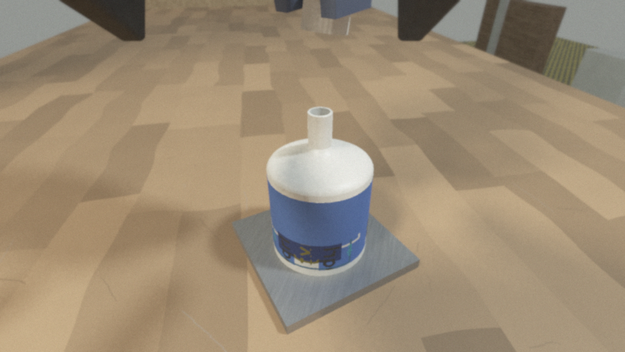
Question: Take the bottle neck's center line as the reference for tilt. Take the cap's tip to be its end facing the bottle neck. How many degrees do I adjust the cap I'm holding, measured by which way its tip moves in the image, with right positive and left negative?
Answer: 7.2°
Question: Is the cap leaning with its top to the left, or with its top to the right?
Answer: Top to the right
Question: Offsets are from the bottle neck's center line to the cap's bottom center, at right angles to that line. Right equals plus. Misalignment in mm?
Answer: 1.3 mm
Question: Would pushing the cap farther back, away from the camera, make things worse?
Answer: No
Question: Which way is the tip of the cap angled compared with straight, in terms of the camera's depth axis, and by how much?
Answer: Toward the camera, 5.5°
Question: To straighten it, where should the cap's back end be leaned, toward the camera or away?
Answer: It should be leaned toward the camera.
